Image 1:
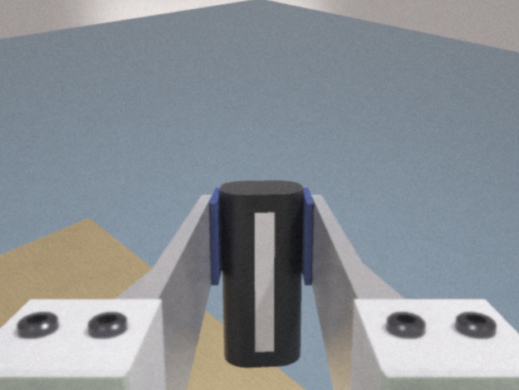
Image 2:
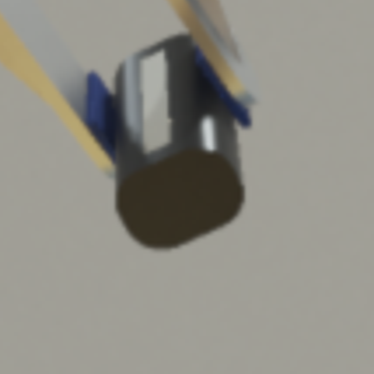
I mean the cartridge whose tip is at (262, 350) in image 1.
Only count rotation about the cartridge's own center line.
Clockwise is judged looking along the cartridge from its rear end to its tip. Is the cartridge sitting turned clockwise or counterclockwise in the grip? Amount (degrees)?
5 degrees counterclockwise

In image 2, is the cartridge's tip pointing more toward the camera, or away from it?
toward
